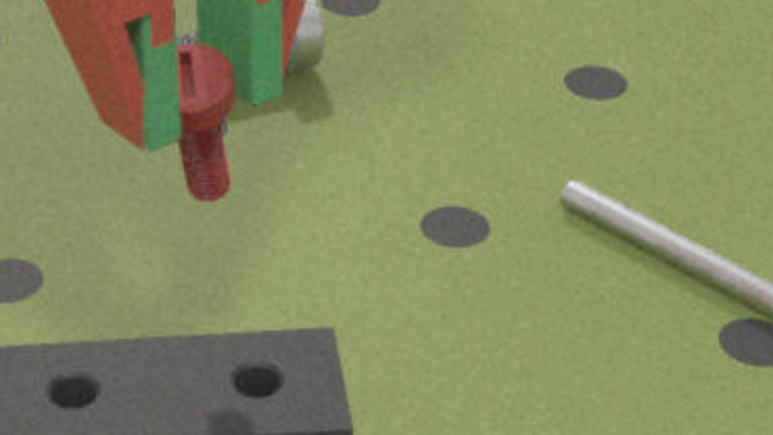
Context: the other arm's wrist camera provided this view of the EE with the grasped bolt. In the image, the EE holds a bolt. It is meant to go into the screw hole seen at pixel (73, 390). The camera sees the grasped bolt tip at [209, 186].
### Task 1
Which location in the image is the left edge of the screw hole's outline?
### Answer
[49, 391]
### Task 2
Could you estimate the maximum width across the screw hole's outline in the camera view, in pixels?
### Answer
48 px
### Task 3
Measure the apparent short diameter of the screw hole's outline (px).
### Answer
32 px
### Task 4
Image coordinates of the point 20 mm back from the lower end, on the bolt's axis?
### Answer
[189, 84]
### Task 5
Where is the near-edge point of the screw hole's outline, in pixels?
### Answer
[73, 406]
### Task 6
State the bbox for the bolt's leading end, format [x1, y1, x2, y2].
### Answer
[188, 169, 230, 202]
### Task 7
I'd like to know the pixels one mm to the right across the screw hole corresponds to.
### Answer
7.4
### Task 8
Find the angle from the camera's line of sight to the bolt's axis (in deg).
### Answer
40 deg
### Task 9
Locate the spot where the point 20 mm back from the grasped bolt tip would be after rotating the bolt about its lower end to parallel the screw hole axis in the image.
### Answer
[207, 55]
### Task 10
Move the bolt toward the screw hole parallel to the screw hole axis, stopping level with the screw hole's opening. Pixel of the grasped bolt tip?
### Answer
[210, 297]
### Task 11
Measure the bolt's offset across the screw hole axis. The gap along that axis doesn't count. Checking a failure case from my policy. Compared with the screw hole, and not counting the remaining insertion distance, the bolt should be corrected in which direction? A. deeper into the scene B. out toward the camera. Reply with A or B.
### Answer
B
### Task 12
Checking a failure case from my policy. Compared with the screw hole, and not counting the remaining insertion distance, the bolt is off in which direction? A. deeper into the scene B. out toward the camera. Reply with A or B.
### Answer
A
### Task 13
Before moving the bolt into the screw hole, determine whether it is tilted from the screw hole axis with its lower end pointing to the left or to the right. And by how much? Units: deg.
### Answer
Right, 8 deg
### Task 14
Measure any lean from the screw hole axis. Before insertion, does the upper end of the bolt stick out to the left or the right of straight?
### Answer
left
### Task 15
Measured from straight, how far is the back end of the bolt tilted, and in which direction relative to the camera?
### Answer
15°, toward the camera
